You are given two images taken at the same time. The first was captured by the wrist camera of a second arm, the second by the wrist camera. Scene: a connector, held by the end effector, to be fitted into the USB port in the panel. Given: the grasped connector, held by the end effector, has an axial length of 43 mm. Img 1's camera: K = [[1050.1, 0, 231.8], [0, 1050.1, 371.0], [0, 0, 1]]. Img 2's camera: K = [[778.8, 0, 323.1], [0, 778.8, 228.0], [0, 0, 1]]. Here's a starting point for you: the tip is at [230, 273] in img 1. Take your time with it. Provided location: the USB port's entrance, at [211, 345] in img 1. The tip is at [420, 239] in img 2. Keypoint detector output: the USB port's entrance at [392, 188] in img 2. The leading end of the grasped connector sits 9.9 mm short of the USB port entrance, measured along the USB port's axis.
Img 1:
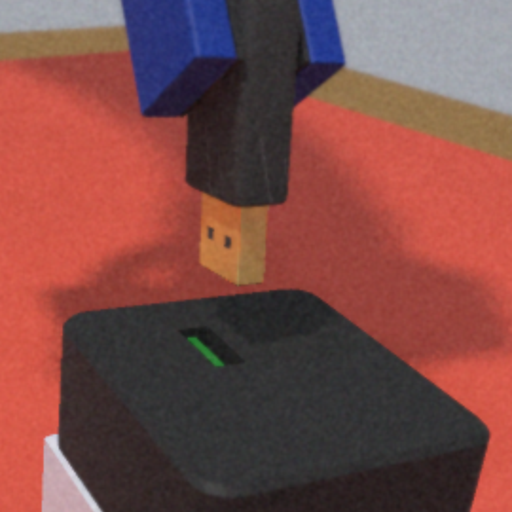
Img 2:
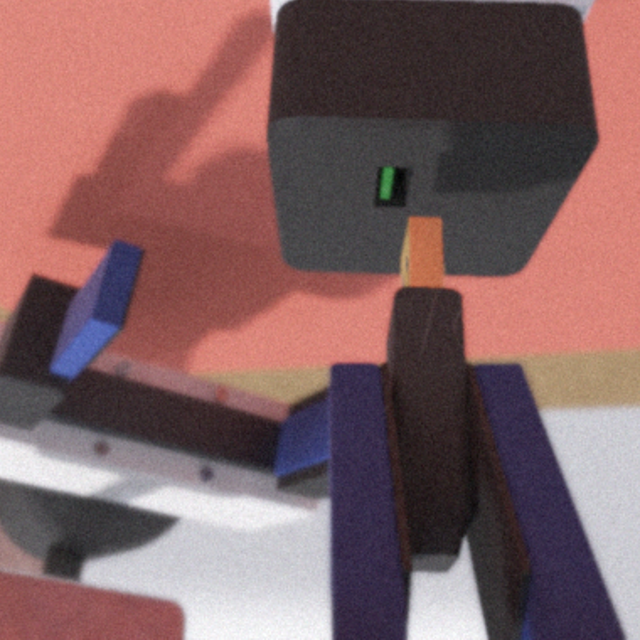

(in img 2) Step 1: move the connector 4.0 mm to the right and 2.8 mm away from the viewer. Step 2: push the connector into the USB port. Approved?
No. That move goes the wrong way. Swing the connector's back end 7 degrees away from the viewer, pivoting on its tip. Shift the connector 4.0 mm to the left and 2.8 mm away from the viewer. Then push it straight in.
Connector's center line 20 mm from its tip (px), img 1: [237, 137]
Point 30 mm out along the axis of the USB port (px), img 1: [234, 148]
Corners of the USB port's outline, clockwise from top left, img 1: [177, 329], [207, 326], [246, 362], [215, 367]
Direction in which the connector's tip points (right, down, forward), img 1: [-0.05, 0.93, 0.38]
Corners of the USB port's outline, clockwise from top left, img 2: [378, 166], [413, 167], [405, 207], [373, 206]
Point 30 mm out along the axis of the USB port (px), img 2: [393, 382]
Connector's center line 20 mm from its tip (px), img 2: [423, 371]
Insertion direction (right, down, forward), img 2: [0.04, -0.90, 0.44]
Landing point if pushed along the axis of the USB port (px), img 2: [419, 178]
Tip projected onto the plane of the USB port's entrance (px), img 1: [223, 333]

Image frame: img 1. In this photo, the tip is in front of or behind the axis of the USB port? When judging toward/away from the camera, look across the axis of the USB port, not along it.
Behind

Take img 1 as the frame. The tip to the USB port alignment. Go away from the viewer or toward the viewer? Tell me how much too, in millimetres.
4.6 mm toward
